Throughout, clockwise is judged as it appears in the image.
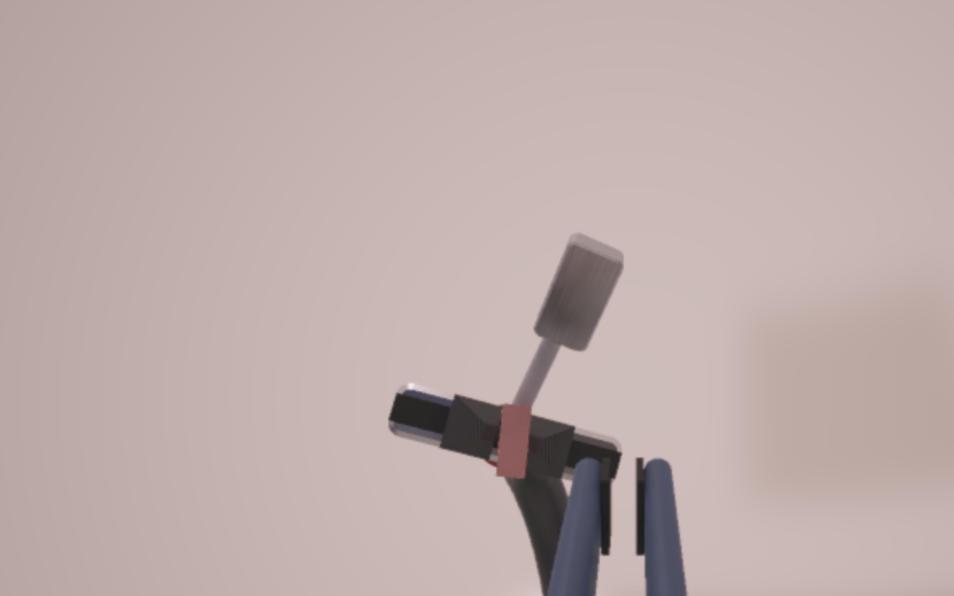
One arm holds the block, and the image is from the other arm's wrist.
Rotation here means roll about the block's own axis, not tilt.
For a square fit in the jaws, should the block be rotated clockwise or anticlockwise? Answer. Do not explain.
clockwise
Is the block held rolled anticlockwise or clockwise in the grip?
anticlockwise
